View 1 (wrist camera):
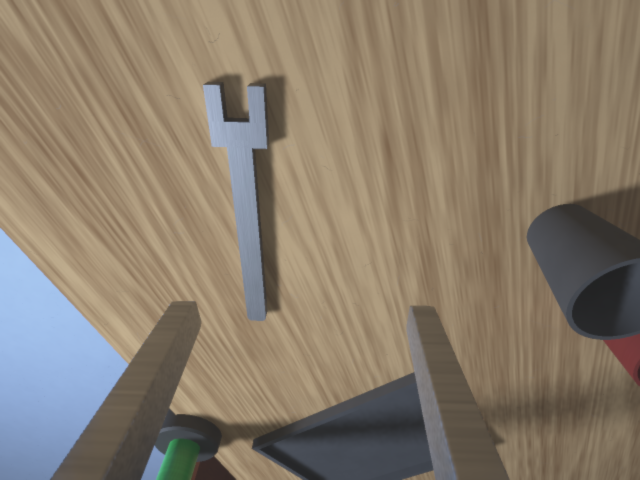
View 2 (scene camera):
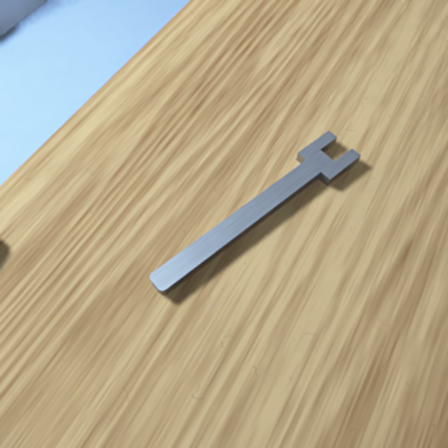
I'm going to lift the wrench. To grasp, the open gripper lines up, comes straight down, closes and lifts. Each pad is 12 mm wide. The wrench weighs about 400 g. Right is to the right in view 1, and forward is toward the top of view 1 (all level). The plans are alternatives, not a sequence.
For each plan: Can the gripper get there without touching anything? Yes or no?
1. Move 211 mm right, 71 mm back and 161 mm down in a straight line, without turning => No
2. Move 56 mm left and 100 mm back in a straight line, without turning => Yes
